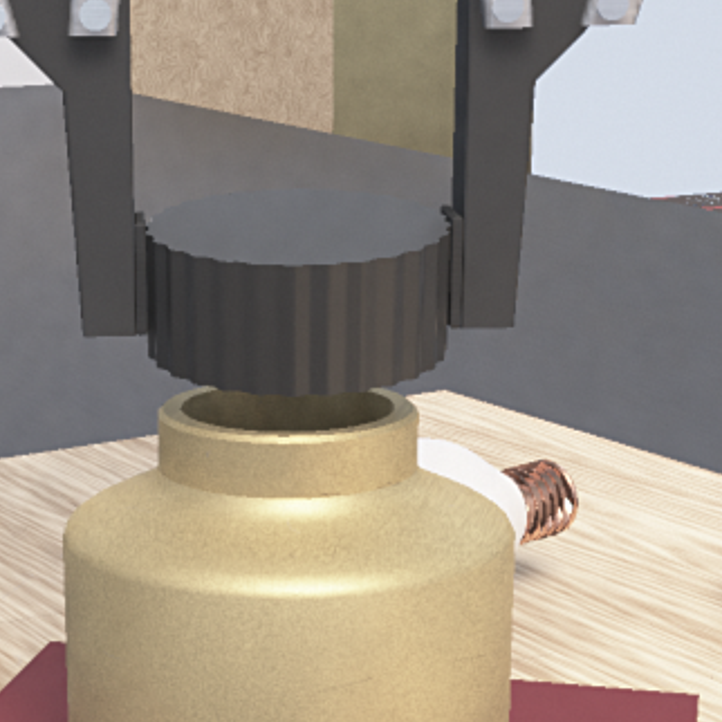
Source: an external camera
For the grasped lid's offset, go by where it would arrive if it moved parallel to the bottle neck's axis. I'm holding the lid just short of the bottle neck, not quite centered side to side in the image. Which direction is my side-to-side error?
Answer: Rightward.

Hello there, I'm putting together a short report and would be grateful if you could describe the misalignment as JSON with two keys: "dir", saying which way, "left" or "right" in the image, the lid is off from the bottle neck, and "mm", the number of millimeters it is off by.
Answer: {"dir": "right", "mm": 1.3}

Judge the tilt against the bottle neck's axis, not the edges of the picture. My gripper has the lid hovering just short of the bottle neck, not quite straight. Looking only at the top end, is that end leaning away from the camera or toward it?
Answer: Toward the camera.
